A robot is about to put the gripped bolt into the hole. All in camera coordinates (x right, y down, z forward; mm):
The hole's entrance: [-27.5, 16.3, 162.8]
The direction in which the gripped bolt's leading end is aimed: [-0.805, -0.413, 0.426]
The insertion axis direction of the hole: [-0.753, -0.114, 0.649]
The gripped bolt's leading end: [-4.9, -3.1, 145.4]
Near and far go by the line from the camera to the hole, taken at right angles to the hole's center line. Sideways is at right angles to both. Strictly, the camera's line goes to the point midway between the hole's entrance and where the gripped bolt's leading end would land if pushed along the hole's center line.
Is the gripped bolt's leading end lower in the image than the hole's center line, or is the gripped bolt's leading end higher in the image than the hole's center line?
Higher

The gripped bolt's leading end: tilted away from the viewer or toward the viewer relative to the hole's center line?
Toward

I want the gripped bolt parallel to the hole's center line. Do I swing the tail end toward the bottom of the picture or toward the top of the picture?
Up
